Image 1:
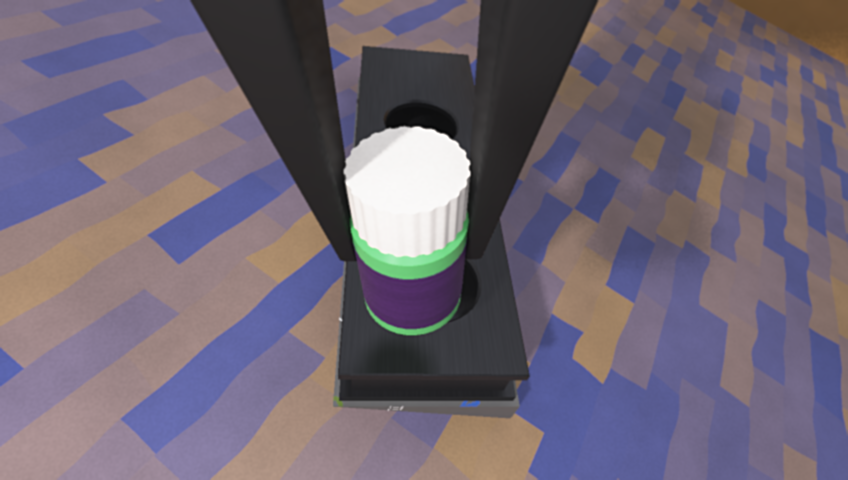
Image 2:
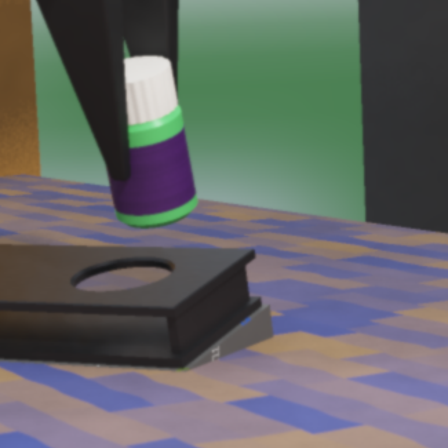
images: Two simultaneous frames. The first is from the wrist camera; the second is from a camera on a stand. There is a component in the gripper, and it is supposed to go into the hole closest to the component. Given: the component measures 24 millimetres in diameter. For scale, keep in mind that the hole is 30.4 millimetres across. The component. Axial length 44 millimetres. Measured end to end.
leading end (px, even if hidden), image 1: (412, 295)
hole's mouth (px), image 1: (431, 279)
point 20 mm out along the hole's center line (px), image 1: (440, 238)
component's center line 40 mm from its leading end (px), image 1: (407, 182)
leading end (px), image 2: (157, 214)
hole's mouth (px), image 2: (122, 273)
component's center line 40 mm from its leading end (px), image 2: (132, 83)
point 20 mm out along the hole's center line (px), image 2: (112, 210)
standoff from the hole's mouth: 21.6 mm
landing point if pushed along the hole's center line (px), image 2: (168, 284)
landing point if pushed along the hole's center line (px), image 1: (405, 336)
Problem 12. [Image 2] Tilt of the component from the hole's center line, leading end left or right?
right
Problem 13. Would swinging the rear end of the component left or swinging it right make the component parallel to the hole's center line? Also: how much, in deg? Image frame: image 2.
right, 3 degrees
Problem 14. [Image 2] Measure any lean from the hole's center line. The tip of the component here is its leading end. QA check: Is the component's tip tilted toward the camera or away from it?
The tip is tilted 6° away from the camera.
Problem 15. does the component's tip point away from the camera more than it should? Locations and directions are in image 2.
yes
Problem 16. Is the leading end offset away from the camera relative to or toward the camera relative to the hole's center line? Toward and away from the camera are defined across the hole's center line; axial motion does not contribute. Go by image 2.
toward
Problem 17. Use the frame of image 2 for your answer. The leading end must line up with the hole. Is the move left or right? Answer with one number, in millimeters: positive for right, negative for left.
-12.9
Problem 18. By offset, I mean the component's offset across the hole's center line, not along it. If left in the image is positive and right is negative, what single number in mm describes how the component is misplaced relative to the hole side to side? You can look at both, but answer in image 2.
-12.9 mm
